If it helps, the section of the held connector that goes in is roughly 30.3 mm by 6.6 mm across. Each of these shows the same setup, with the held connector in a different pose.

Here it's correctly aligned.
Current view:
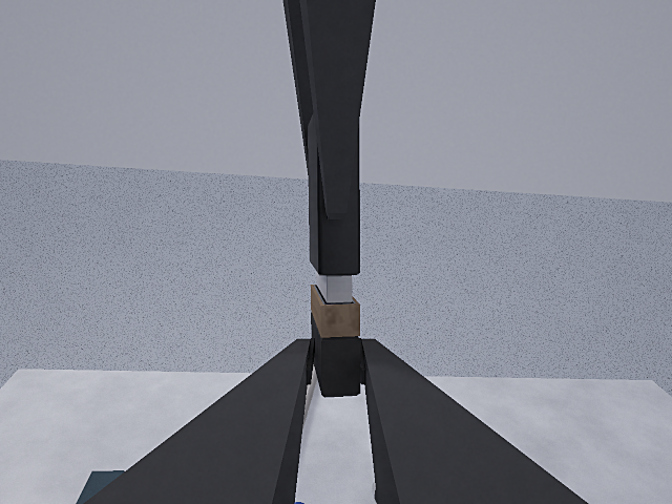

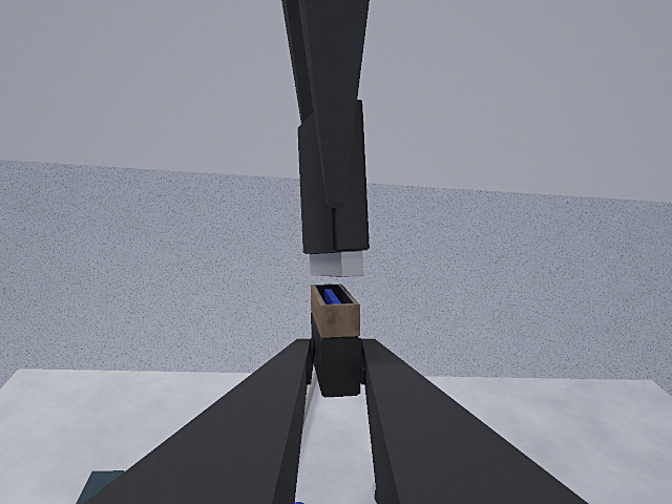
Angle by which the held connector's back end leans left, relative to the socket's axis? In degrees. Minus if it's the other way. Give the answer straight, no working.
+2

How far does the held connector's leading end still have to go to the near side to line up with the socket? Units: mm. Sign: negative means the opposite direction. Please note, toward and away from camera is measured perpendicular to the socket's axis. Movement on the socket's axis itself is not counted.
+10.0

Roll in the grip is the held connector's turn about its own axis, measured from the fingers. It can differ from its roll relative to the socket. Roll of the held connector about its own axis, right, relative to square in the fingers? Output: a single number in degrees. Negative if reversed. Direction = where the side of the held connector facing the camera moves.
+13

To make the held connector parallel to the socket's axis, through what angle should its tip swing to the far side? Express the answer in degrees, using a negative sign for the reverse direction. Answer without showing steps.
+6

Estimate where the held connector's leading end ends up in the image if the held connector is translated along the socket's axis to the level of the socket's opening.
(334, 287)

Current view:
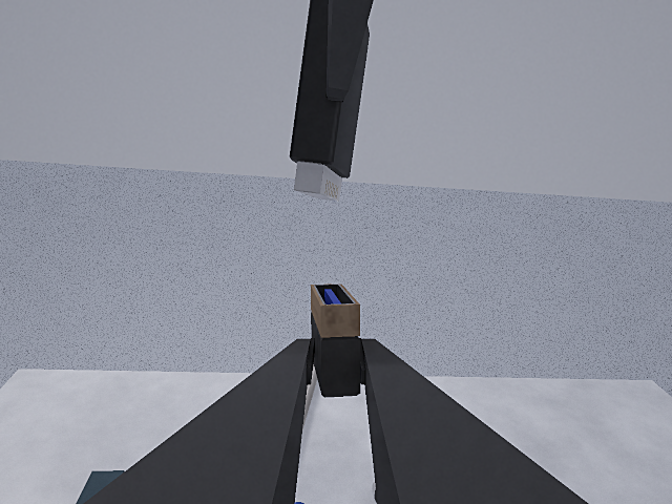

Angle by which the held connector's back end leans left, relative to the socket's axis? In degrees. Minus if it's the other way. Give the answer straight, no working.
-9

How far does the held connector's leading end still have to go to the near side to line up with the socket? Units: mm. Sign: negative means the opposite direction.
-6.1

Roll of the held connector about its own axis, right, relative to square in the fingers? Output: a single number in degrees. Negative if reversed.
-17

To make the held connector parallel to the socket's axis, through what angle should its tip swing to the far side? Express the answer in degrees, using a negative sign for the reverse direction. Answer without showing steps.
+1

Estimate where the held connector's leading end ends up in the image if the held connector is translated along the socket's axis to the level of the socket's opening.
(320, 297)

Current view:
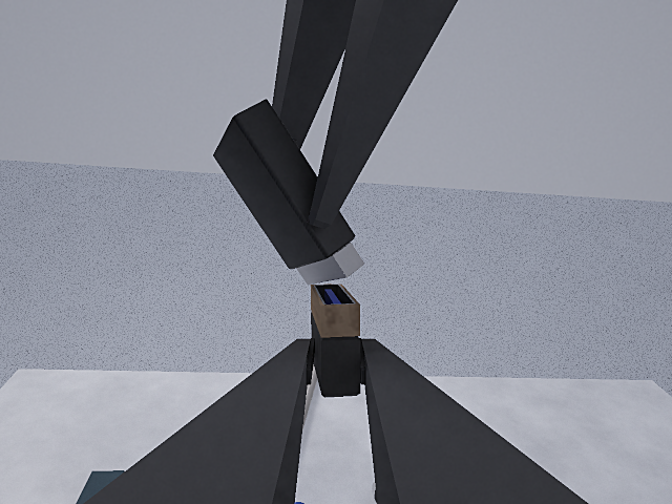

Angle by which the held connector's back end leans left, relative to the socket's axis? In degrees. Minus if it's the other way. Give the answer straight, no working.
+32

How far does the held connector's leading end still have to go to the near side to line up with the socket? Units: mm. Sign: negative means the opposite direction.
+2.5

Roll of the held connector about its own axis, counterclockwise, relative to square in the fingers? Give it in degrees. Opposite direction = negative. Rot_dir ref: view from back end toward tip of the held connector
+8

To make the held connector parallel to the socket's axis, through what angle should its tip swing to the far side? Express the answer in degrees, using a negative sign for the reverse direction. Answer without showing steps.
-3

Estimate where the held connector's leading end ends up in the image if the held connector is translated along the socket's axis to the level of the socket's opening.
(333, 291)

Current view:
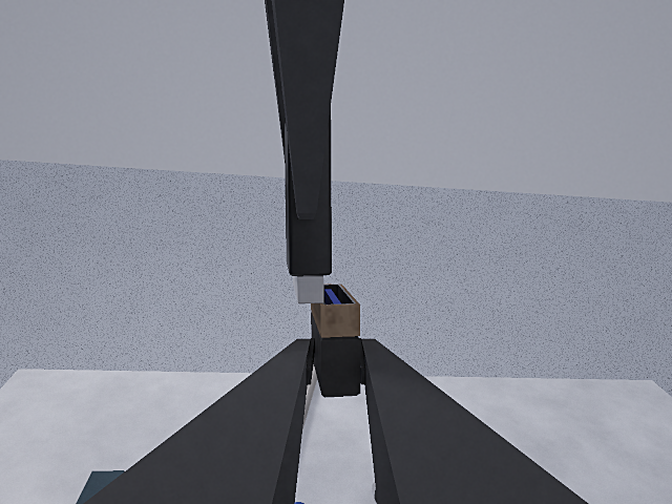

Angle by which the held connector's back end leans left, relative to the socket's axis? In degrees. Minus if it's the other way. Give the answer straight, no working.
0

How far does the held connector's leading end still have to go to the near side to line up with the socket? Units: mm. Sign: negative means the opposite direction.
-0.6

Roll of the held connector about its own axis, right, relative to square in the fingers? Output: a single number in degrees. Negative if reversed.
0

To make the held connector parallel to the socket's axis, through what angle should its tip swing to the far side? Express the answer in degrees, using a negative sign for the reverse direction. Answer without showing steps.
0

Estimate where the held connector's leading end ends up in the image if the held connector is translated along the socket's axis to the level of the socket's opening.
(306, 294)

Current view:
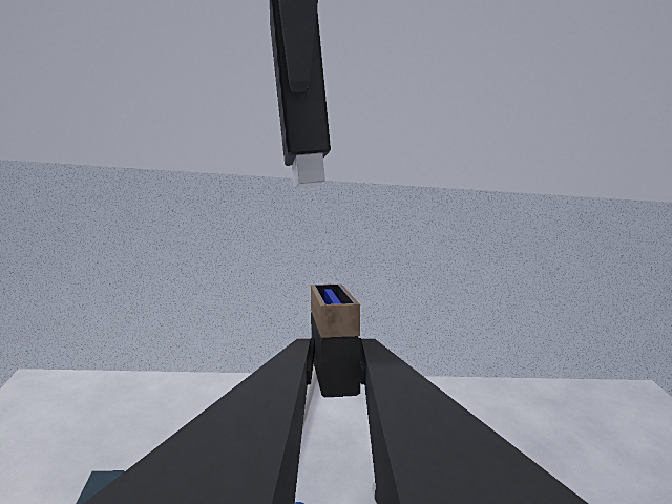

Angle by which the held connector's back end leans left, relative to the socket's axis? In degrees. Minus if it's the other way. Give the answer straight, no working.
+5

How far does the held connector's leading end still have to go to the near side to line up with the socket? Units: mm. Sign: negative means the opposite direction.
-0.7

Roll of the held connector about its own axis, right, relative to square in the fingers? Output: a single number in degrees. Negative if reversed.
0

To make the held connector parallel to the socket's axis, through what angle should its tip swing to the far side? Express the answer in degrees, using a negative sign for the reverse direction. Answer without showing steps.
-1

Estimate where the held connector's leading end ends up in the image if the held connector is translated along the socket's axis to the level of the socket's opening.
(309, 294)

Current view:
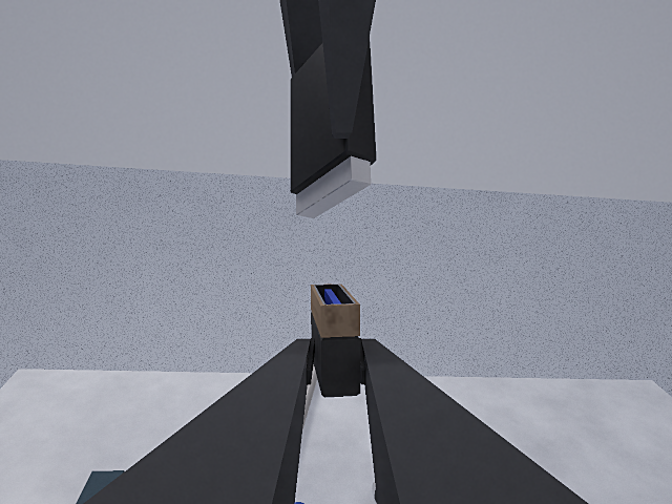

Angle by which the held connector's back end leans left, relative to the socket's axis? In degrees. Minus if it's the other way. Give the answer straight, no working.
+1

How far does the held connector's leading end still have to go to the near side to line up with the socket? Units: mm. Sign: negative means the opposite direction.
+5.5

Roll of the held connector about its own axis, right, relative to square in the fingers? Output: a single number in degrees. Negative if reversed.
+18

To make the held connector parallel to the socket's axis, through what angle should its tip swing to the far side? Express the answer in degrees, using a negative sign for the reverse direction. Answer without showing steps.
+22

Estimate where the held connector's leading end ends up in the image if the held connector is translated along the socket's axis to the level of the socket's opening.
(331, 290)
